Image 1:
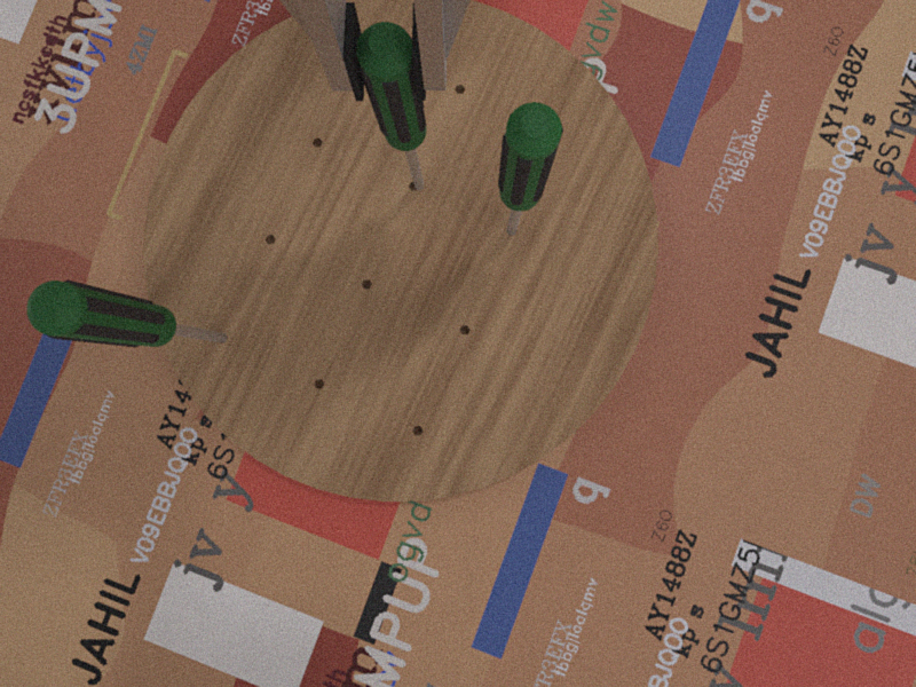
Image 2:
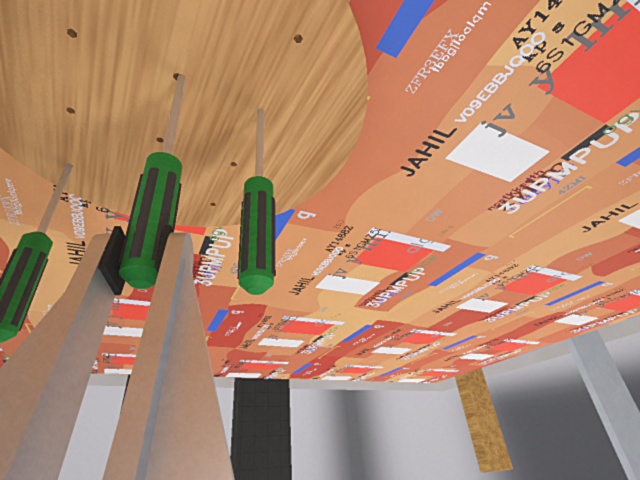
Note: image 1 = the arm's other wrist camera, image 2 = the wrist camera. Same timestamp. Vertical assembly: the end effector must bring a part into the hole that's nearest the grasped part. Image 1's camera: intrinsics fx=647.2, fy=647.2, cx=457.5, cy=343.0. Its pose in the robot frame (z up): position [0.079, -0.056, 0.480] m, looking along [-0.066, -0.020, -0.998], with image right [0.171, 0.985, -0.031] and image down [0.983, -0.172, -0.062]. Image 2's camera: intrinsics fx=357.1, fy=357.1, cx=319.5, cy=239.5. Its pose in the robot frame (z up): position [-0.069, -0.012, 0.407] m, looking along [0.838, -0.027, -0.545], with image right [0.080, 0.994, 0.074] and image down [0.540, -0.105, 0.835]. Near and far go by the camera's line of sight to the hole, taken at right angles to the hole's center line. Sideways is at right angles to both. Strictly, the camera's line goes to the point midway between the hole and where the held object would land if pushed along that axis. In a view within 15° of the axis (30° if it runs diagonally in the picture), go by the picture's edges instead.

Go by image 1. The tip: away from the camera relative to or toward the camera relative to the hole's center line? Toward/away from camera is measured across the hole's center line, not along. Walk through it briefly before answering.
Image 1: tip at (419,186), hole at (413,186)
Image 2: tip at (182,77), hole at (177,76)
Let g be the gap along the axis, d the offset away from image 1's camera, and s the offset to the right in image 1
s ≈ 1.9 mm
In image 1 it looks -0.6 mm out along the axis: 0.31 g + 0.95 d - 0.01 s = -0.6
In image 2 it looks -0.5 mm out along the axis: 0.58 g - 0.61 d - 0.54 s = -0.5
Solving: g = 0.2 mm, d = -0.7 mm
Answer: Toward
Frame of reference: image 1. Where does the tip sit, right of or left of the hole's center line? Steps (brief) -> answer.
Tip at (419,186), hole at (413,186)
Gap along the axis ≈ 0.2 mm
Pushed straight in, it lands at (419,186)
Its miss has a component of 5.7 px right
Scale that way ≈ 3.02 px/mm
Offset = 5.7 / 3.02 = 1.9 mm
Answer: Right
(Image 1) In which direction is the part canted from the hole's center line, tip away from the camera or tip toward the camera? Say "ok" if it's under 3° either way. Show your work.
If it were straight, the part would be seen about 18° from end-on
It's seen about 17° from end-on
Its back end leans 18 - 17 = 1° toward the camera, so its tip points away from the camera
Answer: ok
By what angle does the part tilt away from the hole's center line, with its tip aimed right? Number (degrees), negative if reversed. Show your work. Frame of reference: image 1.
Tip at (419,186)
50 mm back along its center line: (404,127)
If it were straight, that would be at (401,126)
The difference has a component of 2.3 px right
At about 3.95 px/mm, that's 2.3 / 3.95 = 0.6 mm
Its back end leans asin(0.6 / 50) = 1° that way, so its tip points left
Answer: -1
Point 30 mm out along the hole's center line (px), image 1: (403,154)
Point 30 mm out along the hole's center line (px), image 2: (164,126)
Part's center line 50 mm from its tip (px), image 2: (163,168)
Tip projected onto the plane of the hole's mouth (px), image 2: (182,77)
